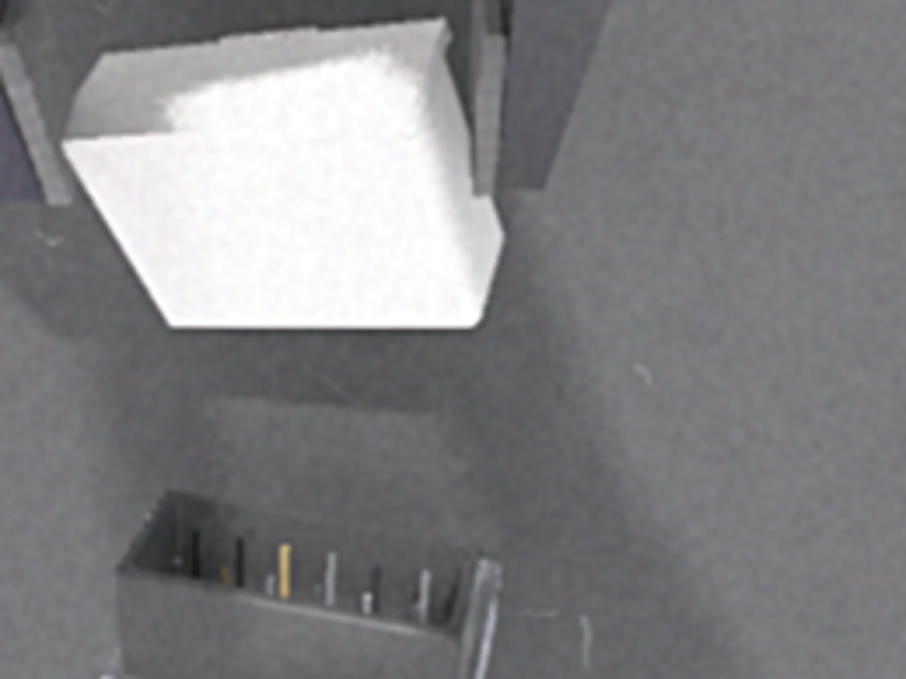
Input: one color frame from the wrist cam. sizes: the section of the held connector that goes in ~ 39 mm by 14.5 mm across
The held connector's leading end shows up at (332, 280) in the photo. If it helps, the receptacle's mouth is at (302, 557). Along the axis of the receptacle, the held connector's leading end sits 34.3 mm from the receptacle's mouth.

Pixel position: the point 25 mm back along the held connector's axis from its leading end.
(253, 112)
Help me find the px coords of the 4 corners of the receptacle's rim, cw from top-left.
(173, 495), (469, 548), (449, 628), (128, 567)
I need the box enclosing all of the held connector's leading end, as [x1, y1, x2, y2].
[166, 232, 505, 327]
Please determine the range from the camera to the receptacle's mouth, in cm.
15.5 cm
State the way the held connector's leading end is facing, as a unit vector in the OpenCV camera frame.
[0.29, 0.70, 0.65]
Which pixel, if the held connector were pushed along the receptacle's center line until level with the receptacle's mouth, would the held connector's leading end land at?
(324, 519)
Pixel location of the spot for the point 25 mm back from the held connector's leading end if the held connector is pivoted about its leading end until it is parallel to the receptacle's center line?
(339, 72)
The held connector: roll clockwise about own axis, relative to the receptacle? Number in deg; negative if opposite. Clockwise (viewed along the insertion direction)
6
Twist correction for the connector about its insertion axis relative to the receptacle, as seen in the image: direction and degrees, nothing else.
counterclockwise 6°
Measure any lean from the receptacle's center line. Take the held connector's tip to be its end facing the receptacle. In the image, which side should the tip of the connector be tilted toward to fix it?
Left
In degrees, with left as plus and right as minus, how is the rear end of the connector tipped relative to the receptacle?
+20°
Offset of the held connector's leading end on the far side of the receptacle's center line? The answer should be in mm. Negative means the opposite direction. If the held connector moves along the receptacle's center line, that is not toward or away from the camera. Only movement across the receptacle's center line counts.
8
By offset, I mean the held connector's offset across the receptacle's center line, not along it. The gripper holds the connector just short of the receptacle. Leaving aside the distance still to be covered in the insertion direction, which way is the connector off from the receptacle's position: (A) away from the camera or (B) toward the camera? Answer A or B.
A
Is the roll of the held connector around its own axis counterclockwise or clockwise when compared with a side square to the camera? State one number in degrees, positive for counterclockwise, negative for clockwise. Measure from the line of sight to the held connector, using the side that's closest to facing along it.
-35
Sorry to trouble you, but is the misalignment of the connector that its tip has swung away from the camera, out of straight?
Yes
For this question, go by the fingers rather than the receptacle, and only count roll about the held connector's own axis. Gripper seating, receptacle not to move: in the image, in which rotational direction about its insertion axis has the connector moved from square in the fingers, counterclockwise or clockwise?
Clockwise
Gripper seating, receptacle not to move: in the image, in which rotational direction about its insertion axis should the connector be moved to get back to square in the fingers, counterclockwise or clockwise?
Counterclockwise
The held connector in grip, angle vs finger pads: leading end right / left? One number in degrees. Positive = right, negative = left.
16
